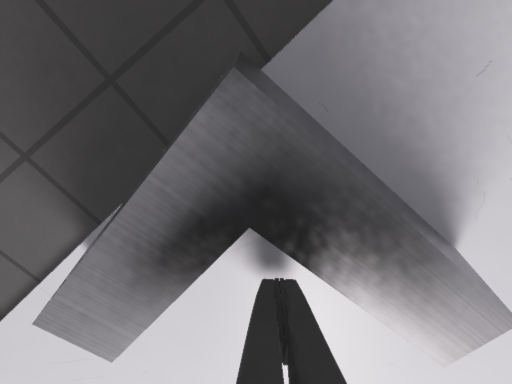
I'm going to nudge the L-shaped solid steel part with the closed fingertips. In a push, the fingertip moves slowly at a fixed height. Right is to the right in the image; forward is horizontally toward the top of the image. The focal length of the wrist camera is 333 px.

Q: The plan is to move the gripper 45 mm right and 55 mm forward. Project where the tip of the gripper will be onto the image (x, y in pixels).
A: [441, 143]

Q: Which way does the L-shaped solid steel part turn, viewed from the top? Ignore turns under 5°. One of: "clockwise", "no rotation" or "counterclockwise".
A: counterclockwise

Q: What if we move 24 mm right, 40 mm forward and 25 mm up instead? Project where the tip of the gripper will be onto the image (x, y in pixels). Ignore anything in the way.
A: [390, 235]
